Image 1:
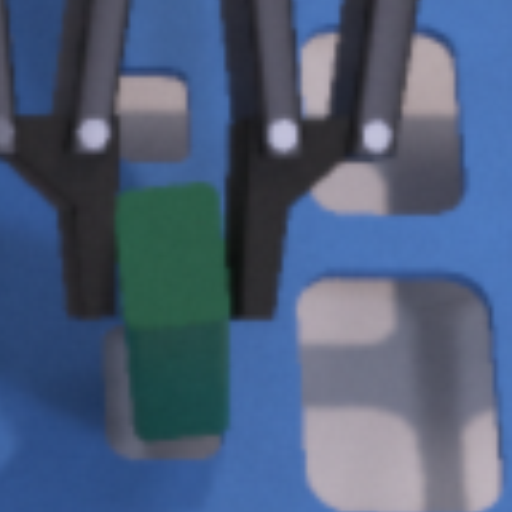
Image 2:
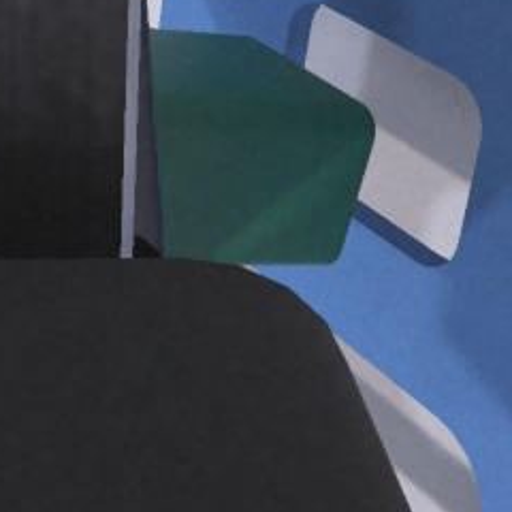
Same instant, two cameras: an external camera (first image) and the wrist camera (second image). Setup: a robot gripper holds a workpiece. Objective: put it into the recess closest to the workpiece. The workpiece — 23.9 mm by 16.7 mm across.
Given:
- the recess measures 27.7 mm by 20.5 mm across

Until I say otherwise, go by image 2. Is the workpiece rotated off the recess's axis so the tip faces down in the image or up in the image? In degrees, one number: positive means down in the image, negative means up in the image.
11
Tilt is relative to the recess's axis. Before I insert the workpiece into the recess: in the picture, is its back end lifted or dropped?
Lifted
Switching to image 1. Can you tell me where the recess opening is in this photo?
(162, 386)
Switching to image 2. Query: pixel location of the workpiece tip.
(285, 145)
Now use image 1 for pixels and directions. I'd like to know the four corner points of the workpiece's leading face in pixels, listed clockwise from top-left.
(123, 313), (220, 303), (231, 434), (134, 443)
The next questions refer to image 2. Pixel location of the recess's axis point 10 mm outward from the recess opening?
(291, 145)
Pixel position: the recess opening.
(367, 129)
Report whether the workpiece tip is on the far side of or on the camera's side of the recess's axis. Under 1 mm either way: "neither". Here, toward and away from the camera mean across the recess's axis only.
Far side
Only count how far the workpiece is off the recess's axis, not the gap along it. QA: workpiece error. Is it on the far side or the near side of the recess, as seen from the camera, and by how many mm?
Far side, 2 mm
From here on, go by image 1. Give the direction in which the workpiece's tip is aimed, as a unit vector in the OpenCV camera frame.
[0.14, 0.21, 0.97]
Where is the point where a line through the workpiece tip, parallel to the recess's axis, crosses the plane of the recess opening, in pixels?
(169, 397)
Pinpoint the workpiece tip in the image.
(177, 373)
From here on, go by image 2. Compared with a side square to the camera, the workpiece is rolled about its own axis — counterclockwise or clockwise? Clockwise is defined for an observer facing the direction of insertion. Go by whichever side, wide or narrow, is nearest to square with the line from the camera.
Clockwise
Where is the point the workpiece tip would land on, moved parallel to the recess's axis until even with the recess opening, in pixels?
(352, 131)
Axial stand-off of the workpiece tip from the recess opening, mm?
9 mm
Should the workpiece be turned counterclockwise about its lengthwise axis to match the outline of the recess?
No
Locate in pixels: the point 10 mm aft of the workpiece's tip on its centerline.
(203, 142)
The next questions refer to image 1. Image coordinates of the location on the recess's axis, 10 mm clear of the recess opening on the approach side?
(171, 360)
